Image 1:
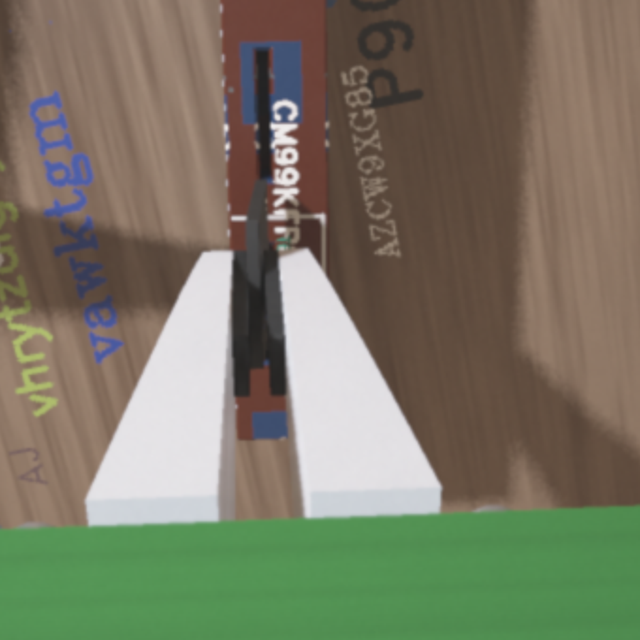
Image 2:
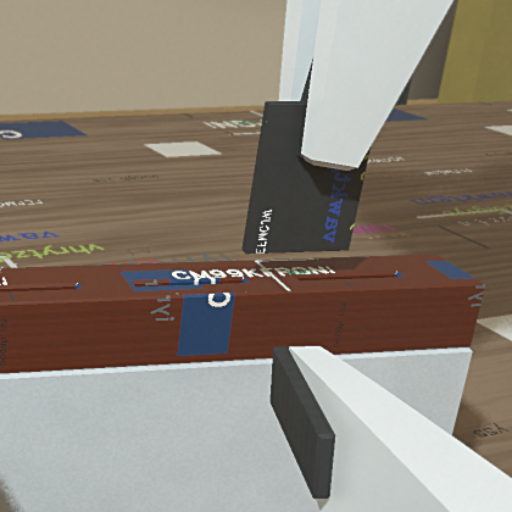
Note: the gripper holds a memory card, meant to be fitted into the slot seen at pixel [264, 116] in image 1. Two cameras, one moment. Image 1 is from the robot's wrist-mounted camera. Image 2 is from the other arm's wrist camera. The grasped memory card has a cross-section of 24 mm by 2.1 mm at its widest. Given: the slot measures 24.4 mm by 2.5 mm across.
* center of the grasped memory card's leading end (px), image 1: (263, 242)
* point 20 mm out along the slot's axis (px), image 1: (266, 132)
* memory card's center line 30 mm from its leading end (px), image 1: (255, 292)
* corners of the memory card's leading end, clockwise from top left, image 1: (255, 179), (267, 179), (270, 303), (259, 303)
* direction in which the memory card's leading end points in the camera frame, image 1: [0.04, -0.24, 0.97]
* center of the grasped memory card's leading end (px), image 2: (295, 250)
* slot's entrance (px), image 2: (190, 281)
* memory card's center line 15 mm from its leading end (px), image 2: (307, 184)
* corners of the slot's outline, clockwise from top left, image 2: (134, 281), (242, 277), (246, 281), (137, 285)
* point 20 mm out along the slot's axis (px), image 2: (201, 190)
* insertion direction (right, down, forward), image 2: [-0.05, 0.91, 0.41]
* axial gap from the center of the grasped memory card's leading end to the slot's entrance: 6.7 mm
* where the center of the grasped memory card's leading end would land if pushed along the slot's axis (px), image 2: (291, 279)
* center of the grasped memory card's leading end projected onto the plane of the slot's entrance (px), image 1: (262, 233)

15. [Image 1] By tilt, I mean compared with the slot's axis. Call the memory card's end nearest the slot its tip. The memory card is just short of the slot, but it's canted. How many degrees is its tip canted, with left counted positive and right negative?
-3.3°

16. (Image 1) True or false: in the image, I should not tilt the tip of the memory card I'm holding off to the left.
False

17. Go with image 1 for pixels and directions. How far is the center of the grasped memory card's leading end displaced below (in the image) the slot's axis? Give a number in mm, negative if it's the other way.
22.7

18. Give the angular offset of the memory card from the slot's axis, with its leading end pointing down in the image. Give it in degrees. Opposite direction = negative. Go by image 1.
0.0

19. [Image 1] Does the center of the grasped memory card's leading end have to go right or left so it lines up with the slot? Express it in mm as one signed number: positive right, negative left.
0.4

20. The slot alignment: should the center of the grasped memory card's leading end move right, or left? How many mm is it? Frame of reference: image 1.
right, 0.4 mm

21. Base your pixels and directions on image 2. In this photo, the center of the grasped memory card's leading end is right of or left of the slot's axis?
right

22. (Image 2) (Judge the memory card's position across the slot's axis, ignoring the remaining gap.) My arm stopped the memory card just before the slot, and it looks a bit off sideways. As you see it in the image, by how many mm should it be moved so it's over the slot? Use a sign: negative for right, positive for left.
+21.0 mm
